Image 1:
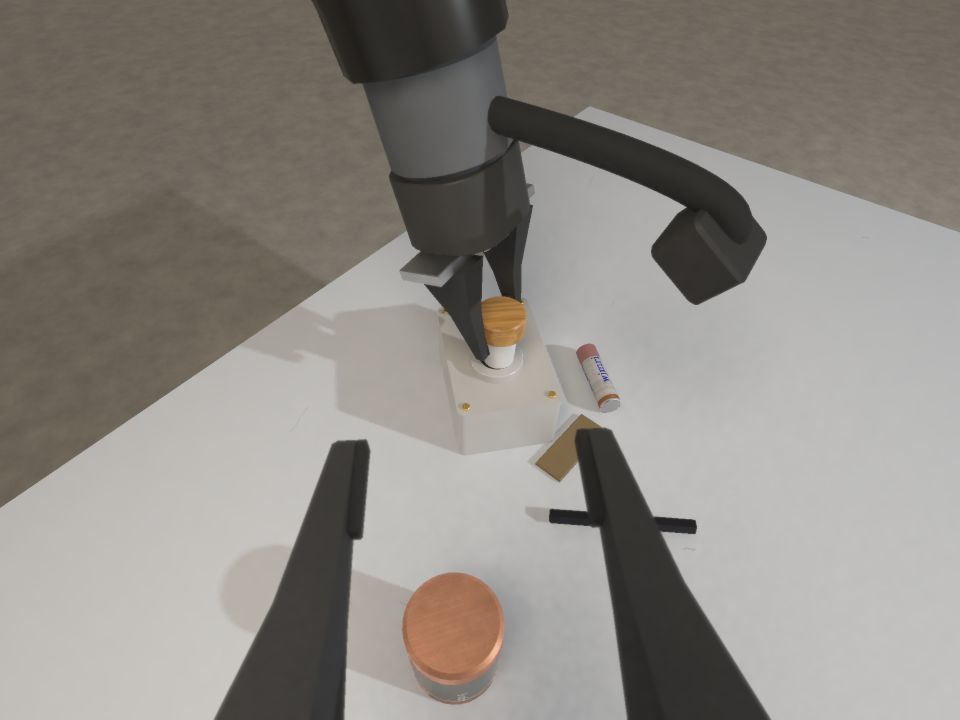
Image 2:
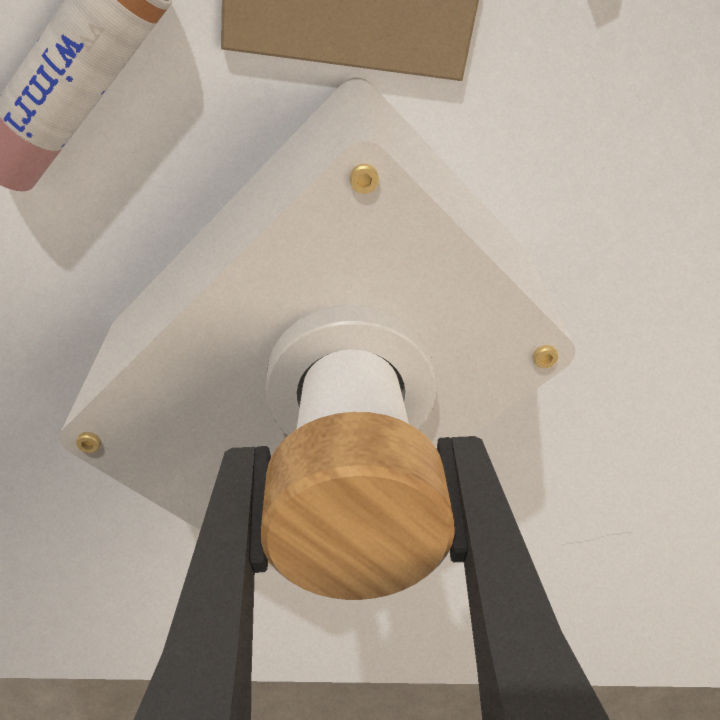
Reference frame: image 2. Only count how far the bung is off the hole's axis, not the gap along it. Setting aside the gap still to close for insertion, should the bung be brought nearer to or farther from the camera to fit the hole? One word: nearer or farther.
farther
